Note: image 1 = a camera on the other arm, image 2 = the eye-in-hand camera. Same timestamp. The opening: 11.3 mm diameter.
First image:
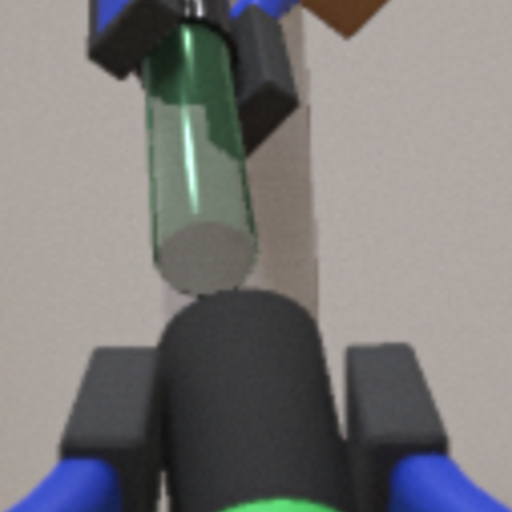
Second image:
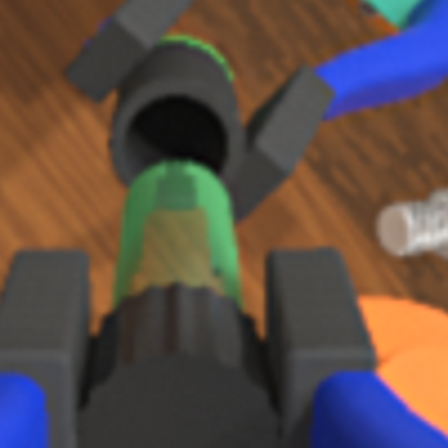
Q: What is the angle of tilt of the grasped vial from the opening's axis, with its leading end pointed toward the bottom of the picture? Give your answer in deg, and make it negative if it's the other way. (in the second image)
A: 0
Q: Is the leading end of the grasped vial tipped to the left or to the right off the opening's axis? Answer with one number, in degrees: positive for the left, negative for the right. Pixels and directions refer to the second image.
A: 0
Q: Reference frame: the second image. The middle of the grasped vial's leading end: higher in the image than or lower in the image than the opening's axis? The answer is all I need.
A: Lower
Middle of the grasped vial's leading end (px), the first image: (206, 260)
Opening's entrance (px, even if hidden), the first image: (239, 348)
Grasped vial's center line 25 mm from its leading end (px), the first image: (192, 122)
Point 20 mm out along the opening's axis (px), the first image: (221, 213)
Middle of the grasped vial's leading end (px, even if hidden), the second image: (176, 212)
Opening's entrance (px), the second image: (176, 145)
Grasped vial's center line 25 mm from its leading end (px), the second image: (177, 301)
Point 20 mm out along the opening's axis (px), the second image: (176, 197)
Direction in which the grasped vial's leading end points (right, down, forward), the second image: [-0.07, -0.16, 0.99]
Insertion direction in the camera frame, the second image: [-0.07, -0.16, 0.99]
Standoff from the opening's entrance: 15.2 mm
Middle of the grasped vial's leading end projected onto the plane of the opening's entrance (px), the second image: (176, 171)
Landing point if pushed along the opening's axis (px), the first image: (218, 367)
